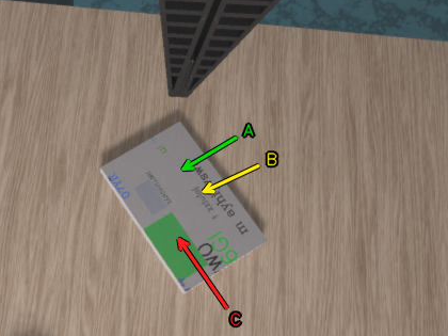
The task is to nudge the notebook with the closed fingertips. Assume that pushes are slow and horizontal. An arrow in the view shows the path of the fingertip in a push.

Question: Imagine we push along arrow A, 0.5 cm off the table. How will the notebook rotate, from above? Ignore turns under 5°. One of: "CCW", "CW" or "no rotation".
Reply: CCW
